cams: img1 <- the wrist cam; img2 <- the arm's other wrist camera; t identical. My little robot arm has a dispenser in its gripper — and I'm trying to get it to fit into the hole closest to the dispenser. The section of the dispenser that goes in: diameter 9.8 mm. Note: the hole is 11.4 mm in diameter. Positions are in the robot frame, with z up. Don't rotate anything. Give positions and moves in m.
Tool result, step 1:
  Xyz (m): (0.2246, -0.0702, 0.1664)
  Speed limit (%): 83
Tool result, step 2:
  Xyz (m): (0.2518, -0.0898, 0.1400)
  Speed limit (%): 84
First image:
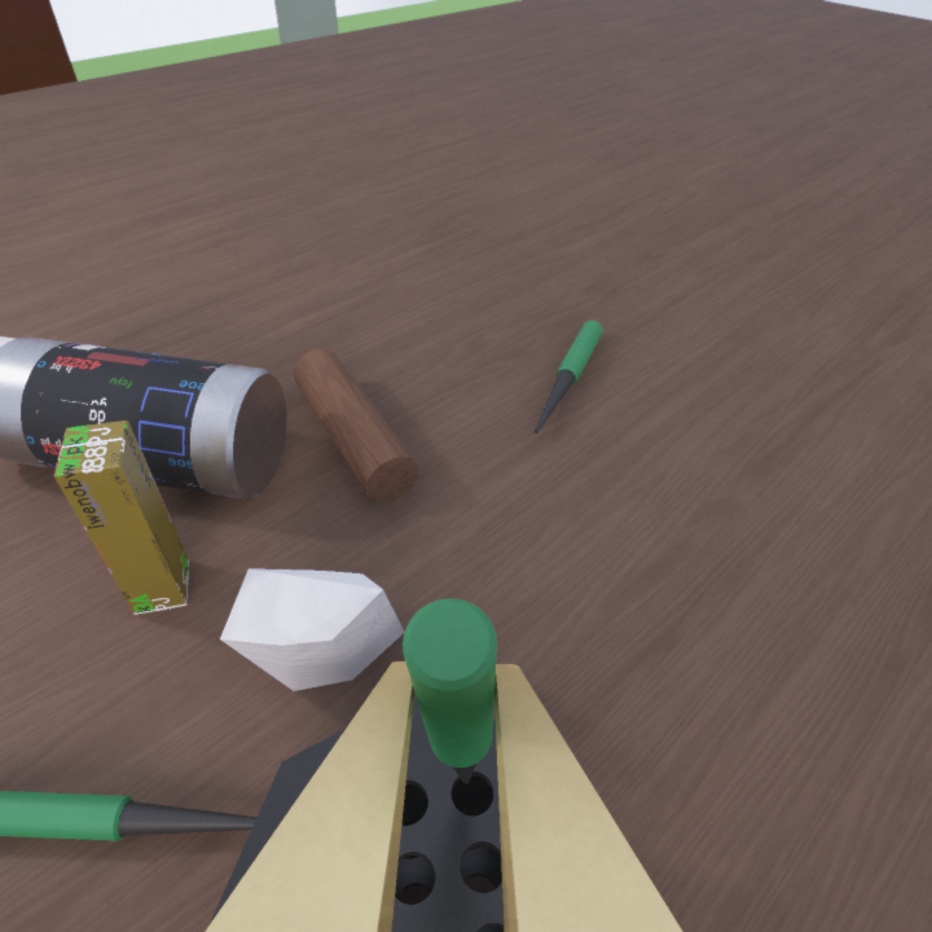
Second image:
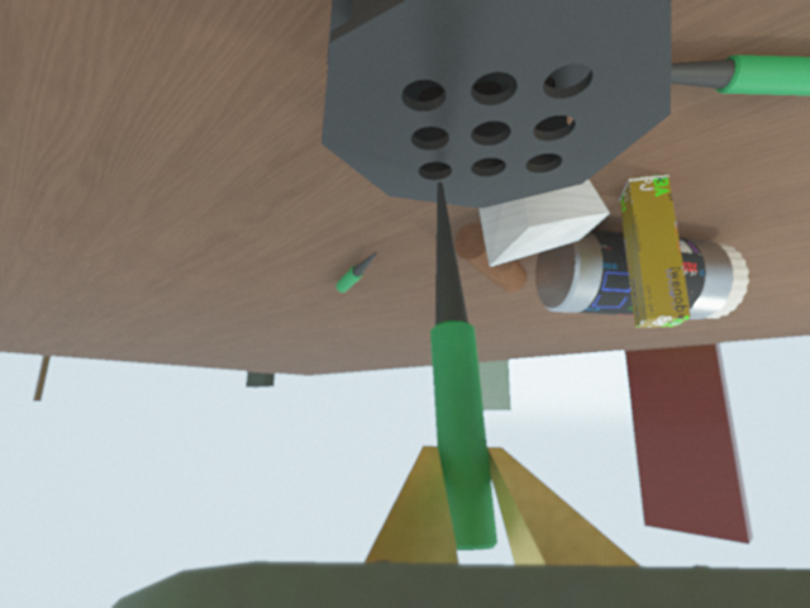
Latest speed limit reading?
84%
